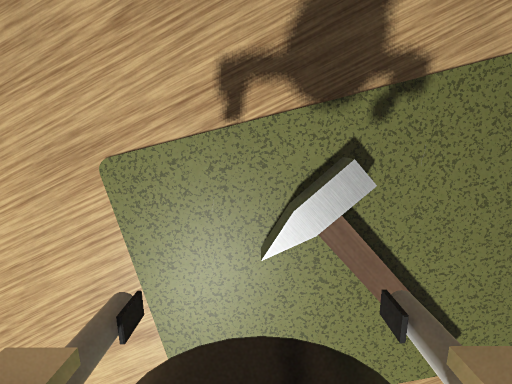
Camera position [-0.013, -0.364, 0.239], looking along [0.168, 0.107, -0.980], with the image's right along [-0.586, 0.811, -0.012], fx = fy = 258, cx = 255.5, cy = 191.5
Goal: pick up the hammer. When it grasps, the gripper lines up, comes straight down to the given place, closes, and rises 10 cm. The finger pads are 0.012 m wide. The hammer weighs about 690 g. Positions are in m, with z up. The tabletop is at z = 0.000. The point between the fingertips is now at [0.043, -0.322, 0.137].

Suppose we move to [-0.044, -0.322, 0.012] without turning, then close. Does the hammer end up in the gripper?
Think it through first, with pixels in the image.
Open fingertips: [259, 139] and [380, 138]
Their height above the table: 0.012 m
Way in: clear.
Between the pads: nothing. They close 0.010 m to the side of it.
Answer: No.

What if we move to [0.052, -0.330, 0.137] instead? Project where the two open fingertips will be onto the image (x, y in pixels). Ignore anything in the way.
[118, 306] and [353, 305]

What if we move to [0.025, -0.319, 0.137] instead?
[170, 274] and [413, 272]
